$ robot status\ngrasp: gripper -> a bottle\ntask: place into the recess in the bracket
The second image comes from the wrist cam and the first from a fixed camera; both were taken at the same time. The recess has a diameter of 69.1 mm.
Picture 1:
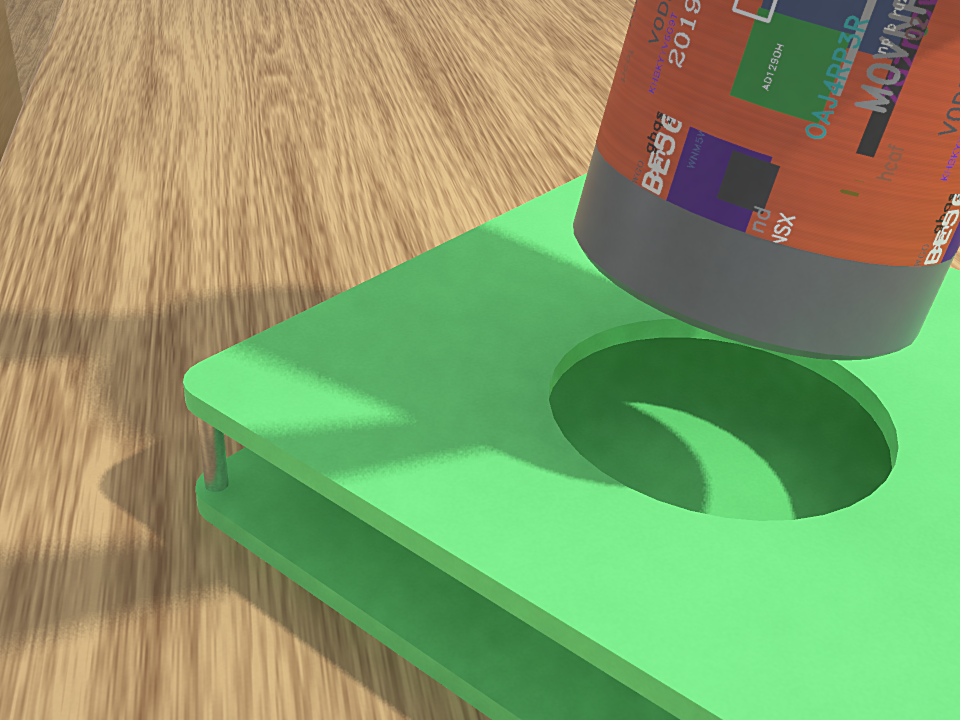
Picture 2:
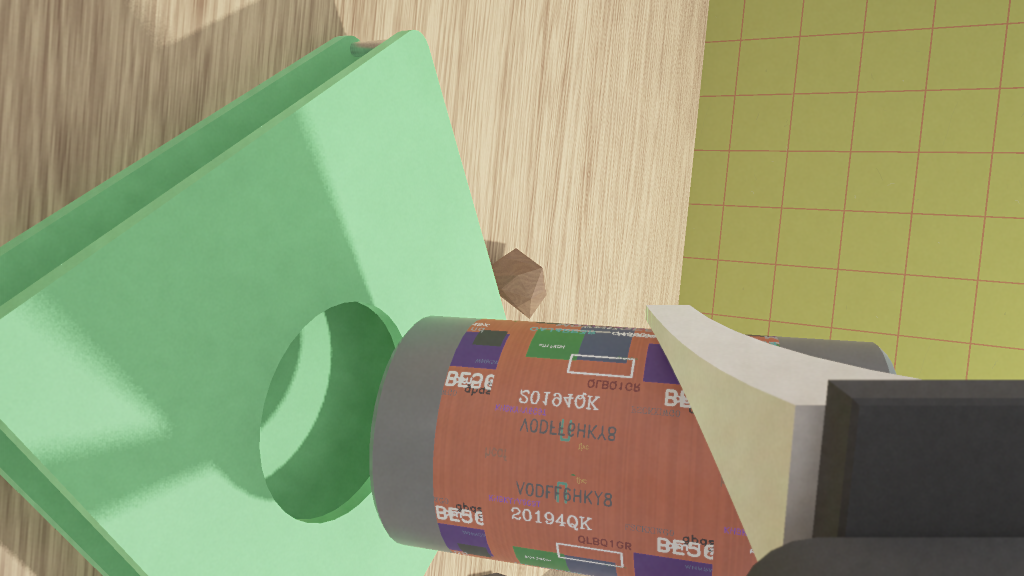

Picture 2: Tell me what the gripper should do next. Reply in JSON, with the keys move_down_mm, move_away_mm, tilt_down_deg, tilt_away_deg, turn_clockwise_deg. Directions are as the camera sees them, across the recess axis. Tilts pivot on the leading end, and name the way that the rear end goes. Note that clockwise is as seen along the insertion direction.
{"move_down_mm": 0.4, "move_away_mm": 1.3, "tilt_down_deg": 6, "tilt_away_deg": -9, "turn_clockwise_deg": 0}
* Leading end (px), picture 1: (739, 278)
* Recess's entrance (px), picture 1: (719, 406)
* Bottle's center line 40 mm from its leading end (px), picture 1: (816, 67)
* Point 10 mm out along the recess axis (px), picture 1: (728, 364)
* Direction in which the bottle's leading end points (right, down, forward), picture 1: [-0.22, 0.87, 0.45]
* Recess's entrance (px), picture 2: (345, 410)
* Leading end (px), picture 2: (419, 426)
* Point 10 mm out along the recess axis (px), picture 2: (370, 416)
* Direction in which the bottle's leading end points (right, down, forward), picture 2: [-0.96, -0.04, 0.28]
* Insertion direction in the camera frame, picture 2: [-0.88, -0.10, 0.46]
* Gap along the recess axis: 29 mm
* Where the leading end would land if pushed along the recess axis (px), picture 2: (343, 409)
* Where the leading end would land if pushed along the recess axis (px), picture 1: (713, 404)
